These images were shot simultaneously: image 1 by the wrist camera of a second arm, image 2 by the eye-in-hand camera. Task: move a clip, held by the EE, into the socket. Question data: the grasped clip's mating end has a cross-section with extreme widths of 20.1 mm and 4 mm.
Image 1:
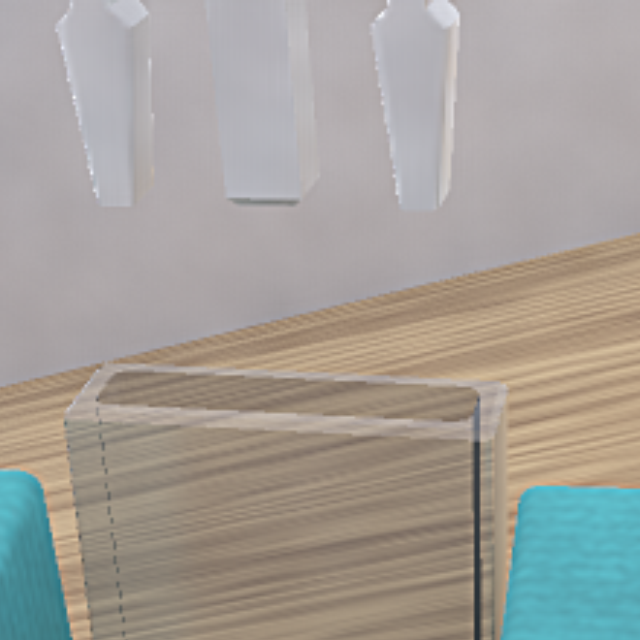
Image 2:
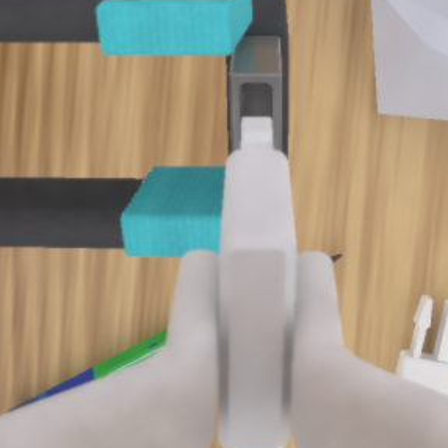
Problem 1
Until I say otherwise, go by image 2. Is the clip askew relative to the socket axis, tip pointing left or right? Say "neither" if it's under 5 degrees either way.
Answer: neither
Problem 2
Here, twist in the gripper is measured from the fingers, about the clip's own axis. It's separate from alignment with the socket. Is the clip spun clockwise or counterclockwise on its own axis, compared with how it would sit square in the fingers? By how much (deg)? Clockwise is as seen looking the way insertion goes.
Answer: 0 degrees
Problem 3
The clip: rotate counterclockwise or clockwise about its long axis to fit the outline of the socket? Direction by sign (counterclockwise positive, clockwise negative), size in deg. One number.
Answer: 2
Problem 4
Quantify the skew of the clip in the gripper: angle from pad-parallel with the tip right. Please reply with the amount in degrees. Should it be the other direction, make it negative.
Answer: -1
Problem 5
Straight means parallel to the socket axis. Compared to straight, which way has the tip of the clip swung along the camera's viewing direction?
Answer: Away from the camera
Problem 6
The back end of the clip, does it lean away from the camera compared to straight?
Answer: No
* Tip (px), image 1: (274, 196)
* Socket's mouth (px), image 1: (288, 395)
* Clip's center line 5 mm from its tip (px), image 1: (265, 98)
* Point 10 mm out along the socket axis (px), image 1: (277, 216)
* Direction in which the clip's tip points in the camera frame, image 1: [0.03, 0.84, 0.54]
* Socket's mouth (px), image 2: (256, 148)
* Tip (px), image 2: (255, 178)
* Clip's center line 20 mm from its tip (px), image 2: (255, 242)
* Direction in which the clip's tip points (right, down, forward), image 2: [-0.09, -0.33, 0.94]
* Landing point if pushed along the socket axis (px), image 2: (256, 148)
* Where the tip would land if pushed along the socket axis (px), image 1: (286, 395)
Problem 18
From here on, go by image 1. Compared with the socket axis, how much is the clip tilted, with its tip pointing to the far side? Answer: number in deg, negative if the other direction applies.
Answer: -1
